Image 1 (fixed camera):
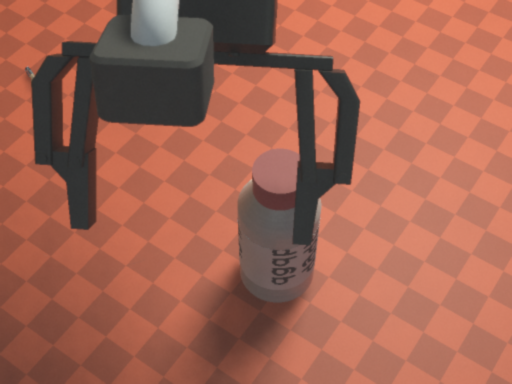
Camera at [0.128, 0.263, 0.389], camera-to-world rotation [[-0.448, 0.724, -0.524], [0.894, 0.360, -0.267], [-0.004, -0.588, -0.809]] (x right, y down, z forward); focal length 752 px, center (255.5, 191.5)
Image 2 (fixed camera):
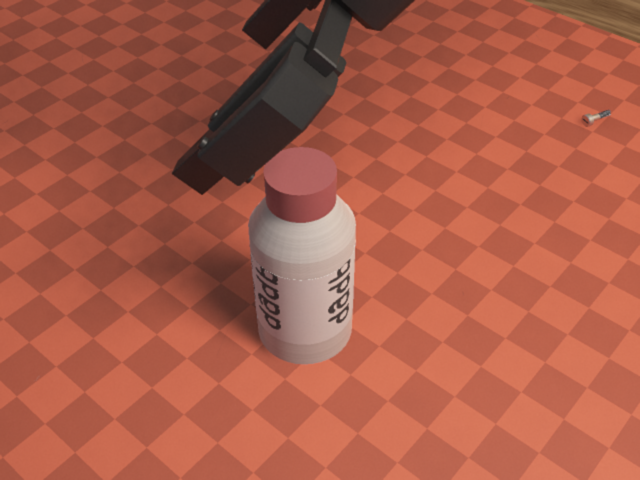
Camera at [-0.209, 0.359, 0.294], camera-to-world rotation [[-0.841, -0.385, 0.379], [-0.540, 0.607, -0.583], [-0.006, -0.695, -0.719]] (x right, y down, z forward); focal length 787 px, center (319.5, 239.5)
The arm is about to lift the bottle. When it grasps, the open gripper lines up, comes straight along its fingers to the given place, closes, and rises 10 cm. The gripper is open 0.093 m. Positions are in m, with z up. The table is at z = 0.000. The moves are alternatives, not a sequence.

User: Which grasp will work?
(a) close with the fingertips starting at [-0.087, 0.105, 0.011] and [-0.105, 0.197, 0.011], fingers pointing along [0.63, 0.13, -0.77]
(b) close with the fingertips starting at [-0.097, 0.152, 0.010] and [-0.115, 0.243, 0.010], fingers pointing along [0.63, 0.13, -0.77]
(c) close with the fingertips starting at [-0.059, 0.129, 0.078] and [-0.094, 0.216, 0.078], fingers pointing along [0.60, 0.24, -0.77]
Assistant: (c)

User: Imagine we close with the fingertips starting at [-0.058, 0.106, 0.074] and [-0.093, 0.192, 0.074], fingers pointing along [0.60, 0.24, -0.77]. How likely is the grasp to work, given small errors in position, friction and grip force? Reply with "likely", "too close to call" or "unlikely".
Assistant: too close to call

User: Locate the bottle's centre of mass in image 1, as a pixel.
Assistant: [278, 230]

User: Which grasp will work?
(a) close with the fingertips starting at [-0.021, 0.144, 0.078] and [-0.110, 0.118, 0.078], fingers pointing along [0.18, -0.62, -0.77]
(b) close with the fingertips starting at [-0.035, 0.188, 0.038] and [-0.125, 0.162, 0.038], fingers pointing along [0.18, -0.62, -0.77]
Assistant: (b)

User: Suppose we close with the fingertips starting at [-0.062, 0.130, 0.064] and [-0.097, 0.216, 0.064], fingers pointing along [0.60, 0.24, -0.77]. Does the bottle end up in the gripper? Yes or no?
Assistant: Yes

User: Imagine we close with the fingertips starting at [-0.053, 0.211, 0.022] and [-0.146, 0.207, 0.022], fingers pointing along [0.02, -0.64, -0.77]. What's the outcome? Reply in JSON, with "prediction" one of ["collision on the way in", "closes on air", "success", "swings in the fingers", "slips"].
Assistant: {"prediction": "closes on air"}

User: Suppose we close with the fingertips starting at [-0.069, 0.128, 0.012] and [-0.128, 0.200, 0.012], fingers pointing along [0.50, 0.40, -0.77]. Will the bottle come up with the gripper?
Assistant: No.
